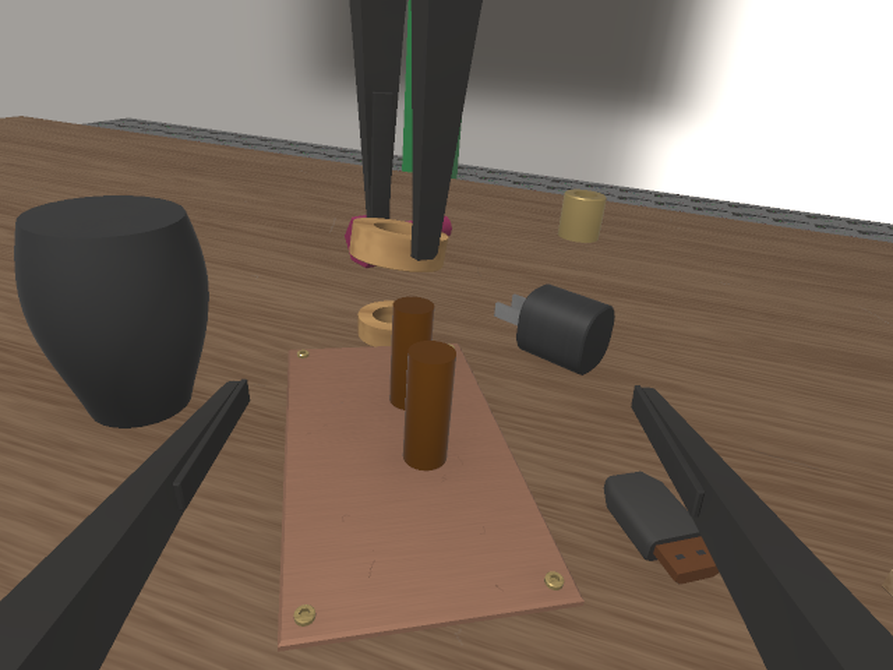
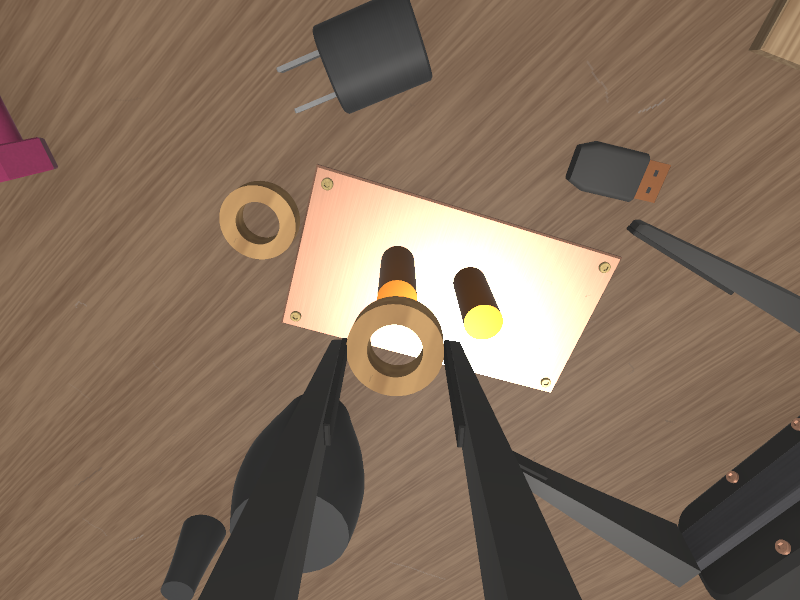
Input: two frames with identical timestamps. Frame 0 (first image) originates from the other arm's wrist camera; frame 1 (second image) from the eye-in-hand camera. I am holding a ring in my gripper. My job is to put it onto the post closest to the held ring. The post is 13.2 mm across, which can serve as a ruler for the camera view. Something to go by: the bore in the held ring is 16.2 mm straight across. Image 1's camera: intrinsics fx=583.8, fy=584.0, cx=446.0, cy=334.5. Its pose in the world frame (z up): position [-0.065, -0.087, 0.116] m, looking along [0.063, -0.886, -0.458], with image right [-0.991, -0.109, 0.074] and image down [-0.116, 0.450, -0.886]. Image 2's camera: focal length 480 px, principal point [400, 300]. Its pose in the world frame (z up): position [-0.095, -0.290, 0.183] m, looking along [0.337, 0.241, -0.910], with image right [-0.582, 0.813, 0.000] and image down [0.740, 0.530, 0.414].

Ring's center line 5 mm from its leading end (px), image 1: [399, 242]
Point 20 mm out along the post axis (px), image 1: [417, 244]
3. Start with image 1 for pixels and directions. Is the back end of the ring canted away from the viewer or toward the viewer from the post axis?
Away
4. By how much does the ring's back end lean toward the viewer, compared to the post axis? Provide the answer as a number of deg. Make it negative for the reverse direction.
-7
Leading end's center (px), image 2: [397, 340]
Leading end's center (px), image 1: [396, 258]
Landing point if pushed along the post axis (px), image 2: [397, 316]
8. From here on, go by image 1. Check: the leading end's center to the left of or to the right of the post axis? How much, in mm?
5.9 mm left
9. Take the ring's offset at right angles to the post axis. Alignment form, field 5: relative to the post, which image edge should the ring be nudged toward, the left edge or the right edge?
Right edge
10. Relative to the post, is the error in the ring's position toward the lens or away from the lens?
Toward the lens
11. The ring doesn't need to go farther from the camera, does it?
Yes, it does.
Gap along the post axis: 16.2 mm
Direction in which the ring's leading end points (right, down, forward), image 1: [-0.18, 0.93, 0.33]
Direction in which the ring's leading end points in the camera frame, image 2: [0.06, -0.27, 0.96]
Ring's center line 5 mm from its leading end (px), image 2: [395, 346]
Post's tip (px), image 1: [413, 305]
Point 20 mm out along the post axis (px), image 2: [396, 327]
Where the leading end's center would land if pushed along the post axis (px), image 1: [394, 308]
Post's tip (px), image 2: [397, 298]
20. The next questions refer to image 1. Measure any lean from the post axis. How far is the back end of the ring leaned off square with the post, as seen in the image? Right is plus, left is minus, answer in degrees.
6°
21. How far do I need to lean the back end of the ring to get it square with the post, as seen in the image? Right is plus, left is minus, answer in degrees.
-6°
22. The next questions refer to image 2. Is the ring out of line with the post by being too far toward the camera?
No
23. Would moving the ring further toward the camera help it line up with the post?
Yes
